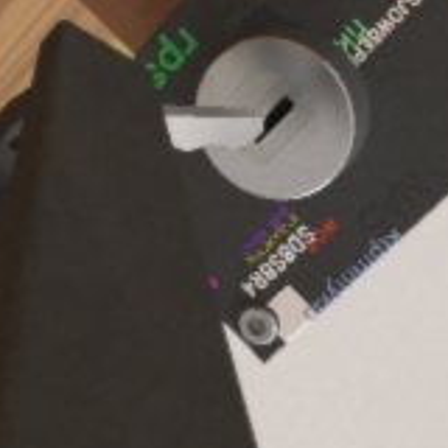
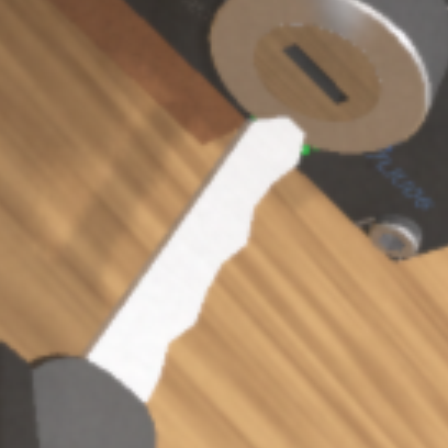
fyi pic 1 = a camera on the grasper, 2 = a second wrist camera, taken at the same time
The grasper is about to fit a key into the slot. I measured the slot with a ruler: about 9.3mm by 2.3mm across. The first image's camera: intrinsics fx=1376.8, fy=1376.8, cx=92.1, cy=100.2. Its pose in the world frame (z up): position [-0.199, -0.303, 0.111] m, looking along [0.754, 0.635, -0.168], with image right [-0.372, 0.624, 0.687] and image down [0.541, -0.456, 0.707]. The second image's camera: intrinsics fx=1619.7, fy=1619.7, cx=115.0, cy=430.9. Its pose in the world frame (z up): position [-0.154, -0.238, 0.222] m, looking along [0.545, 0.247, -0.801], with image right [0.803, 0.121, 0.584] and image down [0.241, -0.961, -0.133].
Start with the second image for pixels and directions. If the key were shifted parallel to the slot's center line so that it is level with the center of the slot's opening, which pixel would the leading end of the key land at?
[316, 75]
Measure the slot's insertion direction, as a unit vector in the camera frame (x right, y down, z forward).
[0.40, -0.81, 0.43]
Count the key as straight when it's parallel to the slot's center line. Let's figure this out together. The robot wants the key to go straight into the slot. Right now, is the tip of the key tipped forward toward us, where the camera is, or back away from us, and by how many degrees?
Forward toward us, 19 degrees.
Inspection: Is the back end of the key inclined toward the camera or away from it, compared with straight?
The back end is inclined 19° away from the camera.
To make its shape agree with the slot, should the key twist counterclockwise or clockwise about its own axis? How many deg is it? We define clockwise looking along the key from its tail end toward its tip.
counterclockwise, 2°
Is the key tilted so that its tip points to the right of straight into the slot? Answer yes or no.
yes
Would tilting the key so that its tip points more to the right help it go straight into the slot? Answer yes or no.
no
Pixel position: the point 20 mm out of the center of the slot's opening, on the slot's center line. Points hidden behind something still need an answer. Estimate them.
[250, 209]
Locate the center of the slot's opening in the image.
[316, 74]
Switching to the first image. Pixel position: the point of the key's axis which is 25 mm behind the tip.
[144, 131]
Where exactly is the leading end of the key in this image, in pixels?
[253, 132]
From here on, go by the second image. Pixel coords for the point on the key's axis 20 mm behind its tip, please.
[188, 273]
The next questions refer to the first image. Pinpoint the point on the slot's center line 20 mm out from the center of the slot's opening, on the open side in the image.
[223, 154]
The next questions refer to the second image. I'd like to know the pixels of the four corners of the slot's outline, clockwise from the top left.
[281, 49], [295, 42], [350, 98], [336, 104]
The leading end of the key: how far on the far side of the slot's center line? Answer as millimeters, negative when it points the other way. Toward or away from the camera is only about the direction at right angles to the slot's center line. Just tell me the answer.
+0.1
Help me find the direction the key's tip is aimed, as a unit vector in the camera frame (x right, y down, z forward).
[0.57, -0.82, 0.11]
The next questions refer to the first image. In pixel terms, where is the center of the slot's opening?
[271, 120]
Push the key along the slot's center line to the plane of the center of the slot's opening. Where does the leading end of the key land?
[270, 120]
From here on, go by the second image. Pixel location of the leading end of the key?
[291, 125]
